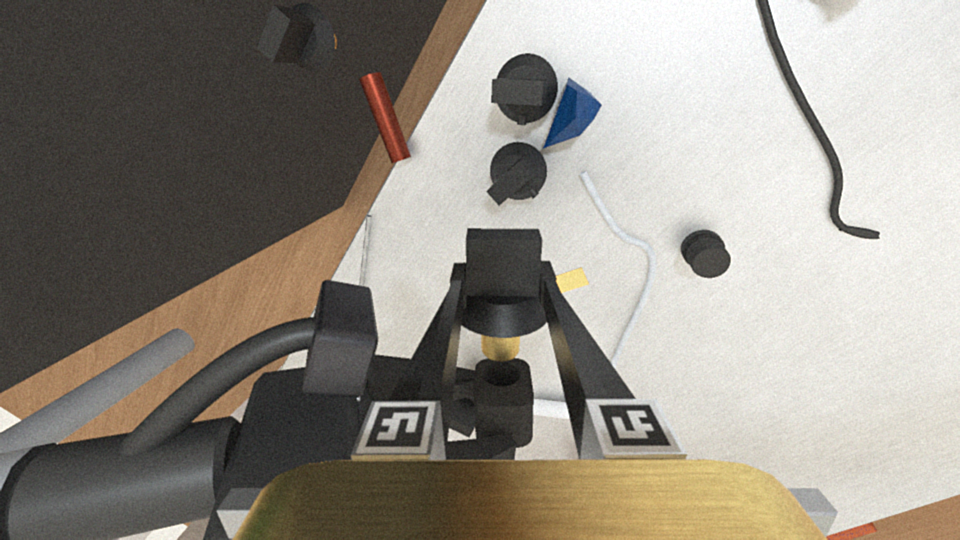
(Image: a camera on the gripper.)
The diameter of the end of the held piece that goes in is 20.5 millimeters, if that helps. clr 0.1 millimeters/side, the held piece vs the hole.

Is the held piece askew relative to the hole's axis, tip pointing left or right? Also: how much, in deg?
2.1 deg left
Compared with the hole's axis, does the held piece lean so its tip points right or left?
left
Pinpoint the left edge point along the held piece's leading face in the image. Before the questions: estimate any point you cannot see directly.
(482, 349)
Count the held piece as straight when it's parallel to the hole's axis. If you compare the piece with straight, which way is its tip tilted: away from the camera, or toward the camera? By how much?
Away from the camera, 2.2 degrees
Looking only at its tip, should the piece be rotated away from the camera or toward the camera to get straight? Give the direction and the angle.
Toward the camera, 2.2°
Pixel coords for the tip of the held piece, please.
(500, 349)
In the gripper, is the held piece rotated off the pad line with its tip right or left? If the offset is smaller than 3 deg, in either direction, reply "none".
none
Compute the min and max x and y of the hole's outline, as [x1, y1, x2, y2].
[482, 361, 520, 386]
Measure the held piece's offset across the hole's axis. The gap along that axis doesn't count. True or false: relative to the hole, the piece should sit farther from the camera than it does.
False
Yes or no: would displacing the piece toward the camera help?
Yes
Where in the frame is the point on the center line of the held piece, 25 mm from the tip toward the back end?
(501, 309)
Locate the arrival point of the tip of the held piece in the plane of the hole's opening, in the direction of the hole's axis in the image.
(500, 368)
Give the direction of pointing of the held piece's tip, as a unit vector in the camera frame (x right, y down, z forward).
[0.00, 0.90, 0.43]
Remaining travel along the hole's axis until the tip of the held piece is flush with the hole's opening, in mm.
12.3 mm
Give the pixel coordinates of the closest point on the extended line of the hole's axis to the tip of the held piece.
(501, 354)
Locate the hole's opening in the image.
(501, 373)
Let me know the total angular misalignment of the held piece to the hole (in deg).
3.1
